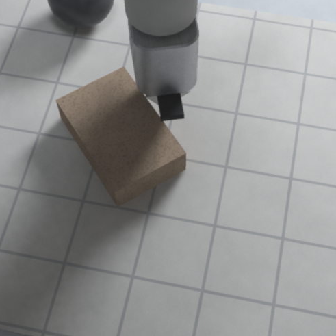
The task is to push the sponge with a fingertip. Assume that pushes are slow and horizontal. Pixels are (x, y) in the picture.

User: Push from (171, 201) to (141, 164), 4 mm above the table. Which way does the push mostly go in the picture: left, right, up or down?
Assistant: up

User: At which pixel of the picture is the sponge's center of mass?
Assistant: (120, 134)

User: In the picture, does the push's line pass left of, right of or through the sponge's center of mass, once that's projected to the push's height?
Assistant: Through it

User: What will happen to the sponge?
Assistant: It slides along with almost no turn.
